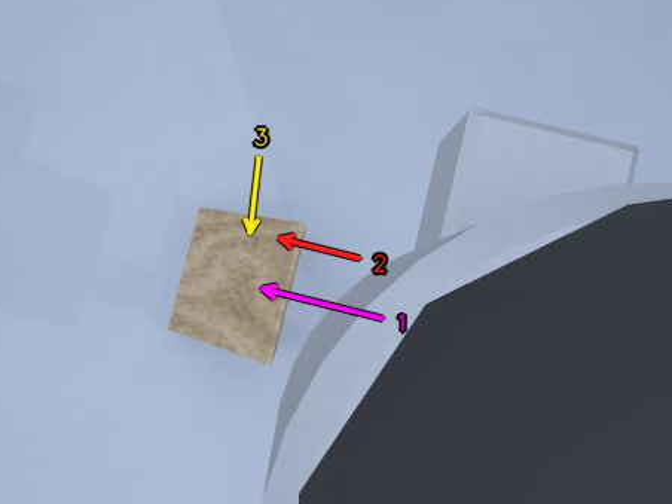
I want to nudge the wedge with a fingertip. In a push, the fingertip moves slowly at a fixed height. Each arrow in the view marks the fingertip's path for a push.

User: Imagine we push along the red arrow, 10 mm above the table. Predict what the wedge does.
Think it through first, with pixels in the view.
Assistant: The push goes from [359, 258] to [280, 238].
In the view, it goes mostly left.
The center of mass is at [249, 284].
The push's line passes above the center of mass.
Pushing left, above the center of mass, turns it counterclockwise.
Answer: It slides, and turns counterclockwise by about 15° (seen from above).
